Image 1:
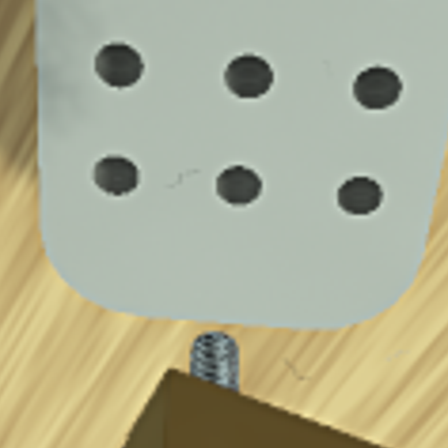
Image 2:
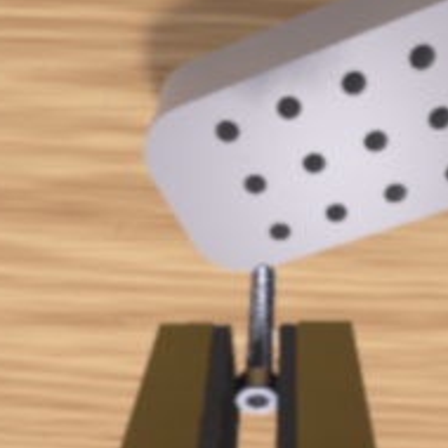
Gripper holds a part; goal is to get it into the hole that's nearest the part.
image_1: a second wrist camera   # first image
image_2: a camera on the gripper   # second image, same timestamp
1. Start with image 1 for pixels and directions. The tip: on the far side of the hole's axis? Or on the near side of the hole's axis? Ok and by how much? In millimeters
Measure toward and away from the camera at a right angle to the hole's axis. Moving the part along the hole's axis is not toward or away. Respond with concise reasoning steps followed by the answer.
Image 1: tip at (214, 347), hole at (238, 185)
Image 2: tip at (263, 272), hole at (255, 184)
Let g be the gap along the axis, d the offset away from image 1's camera, and s the offset to the right in image 1
s ≈ -1.4 mm
In image 1 it looks 13.2 mm out along the axis: 0.54 g + 0.84 d + 0.01 s = 13.2
In image 2 it looks 2.5 mm across the axis (right is positive): -0.86 d + 0.5 s = 2.5
Solving: g = 30.3 mm, d = -3.7 mm
Final answer: Near side, 3.7 mm

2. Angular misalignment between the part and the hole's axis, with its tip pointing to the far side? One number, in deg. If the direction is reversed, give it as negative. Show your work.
If it were straight, the part would be seen about 40° from end-on
It's seen about 41° from end-on
Its tail end leans 41 - 40 = 1° to the far side, so its tip points to the near side
Final answer: -1

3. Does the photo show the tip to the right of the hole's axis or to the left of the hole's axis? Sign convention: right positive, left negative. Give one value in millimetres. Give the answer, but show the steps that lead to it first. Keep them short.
Tip at (214, 347), hole at (238, 185)
Gap along the axis ≈ 30.1 mm
Pushed straight in, it lands at (226, 152)
Its miss has a component of 13.9 px left
Scale that way ≈ 10.17 px/mm
Offset = 13.9 / 10.17 = 1.4 mm
Final answer: -1.4
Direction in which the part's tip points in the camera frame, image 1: [-0.03, -0.68, 0.73]
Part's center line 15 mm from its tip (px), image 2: (260, 342)
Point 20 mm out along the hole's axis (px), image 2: (249, 247)
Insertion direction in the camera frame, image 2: [0.01, -0.67, 0.74]
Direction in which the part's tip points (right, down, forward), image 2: [0.01, -0.70, 0.72]
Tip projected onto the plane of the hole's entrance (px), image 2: (269, 171)
